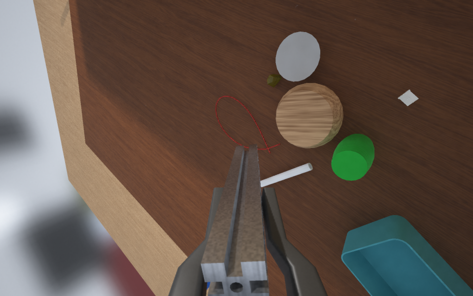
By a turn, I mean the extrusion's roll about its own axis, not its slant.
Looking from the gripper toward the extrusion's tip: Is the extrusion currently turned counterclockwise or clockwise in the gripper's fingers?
Counterclockwise
